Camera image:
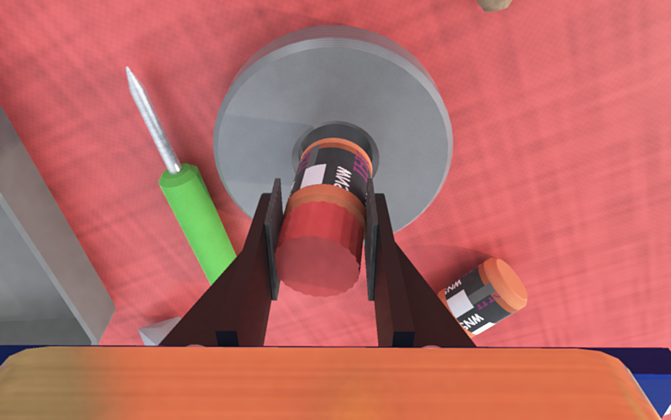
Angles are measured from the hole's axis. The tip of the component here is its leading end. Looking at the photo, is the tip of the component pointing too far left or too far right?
It's pointing too far right.
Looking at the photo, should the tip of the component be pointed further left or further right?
It should be pointed further left.
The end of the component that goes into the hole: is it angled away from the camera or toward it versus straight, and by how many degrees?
Toward the camera, 3°
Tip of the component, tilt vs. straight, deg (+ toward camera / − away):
3°
